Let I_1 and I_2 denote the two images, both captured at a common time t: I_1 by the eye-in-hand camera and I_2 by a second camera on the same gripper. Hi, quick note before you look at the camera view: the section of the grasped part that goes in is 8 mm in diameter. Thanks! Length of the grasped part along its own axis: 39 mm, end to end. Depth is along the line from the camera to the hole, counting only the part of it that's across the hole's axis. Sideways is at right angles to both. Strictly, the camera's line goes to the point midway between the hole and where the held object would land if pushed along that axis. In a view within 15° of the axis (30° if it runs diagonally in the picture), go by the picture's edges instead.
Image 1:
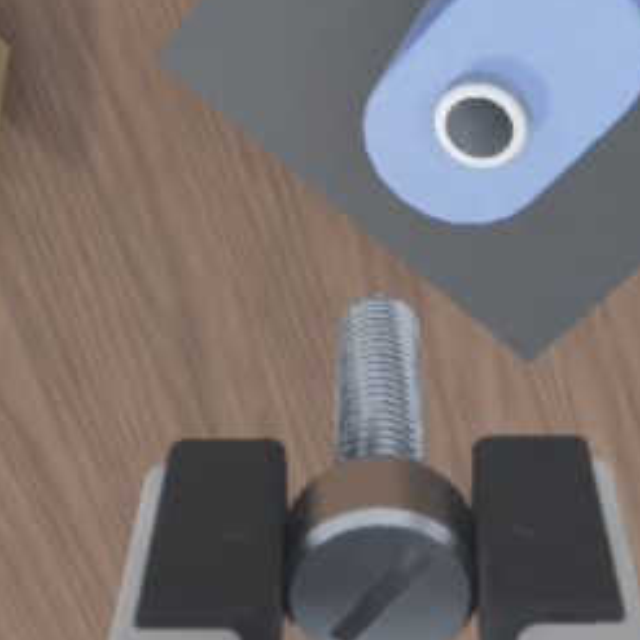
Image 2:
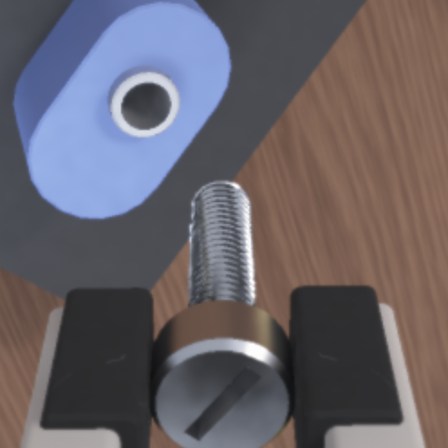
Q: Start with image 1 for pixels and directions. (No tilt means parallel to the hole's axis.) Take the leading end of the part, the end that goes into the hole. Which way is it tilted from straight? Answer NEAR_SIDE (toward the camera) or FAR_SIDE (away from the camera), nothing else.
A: FAR_SIDE
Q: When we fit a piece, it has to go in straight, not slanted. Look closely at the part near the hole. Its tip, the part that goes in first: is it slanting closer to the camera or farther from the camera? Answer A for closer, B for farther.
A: B
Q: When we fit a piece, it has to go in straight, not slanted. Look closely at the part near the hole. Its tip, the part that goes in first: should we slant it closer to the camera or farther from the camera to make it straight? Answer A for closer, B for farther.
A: A
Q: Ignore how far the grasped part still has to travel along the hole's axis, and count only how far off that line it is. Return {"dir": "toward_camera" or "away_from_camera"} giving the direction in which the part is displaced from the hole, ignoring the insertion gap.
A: {"dir": "away_from_camera"}
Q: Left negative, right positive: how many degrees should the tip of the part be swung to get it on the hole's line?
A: 12.6°
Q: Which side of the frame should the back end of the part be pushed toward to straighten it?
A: Left
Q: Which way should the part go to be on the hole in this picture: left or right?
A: right
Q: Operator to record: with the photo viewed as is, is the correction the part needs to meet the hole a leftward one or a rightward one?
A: Rightward
